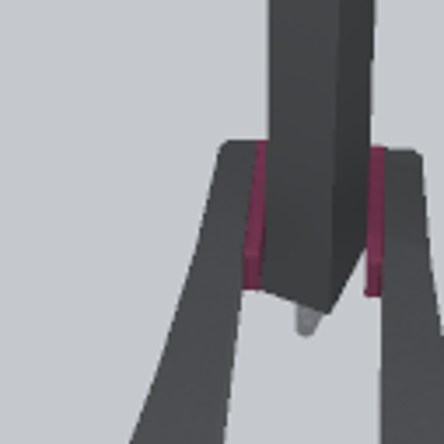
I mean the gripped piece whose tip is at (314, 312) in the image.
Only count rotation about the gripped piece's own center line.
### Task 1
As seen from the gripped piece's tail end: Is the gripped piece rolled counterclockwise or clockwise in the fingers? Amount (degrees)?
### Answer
20 degrees clockwise

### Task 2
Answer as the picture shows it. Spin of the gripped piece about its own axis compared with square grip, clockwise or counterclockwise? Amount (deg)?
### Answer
20 degrees clockwise

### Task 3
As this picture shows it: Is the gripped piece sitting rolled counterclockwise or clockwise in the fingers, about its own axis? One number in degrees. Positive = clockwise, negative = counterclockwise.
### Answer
20
